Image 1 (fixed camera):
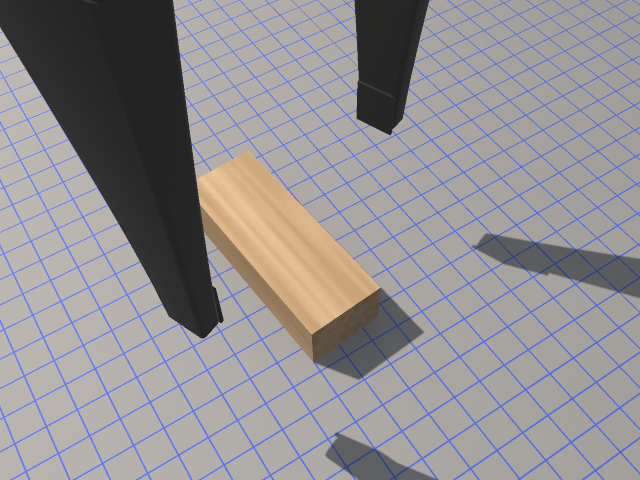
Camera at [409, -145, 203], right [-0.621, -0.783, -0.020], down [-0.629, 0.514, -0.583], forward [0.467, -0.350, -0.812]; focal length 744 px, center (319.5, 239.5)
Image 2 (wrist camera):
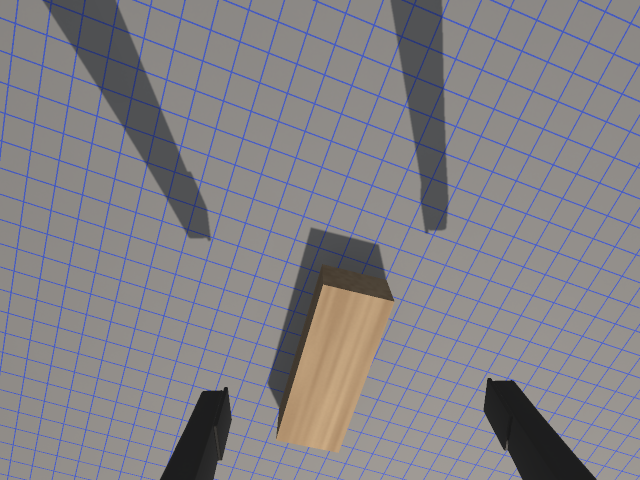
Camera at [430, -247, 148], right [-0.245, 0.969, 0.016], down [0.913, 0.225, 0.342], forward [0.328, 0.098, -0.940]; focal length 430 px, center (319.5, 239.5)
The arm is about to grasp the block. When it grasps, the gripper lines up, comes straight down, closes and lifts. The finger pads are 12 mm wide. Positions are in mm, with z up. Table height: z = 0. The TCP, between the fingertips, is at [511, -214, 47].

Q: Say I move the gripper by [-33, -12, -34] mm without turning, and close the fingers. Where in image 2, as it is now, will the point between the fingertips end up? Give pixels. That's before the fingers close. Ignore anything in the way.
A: [339, 245]

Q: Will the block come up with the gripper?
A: No.
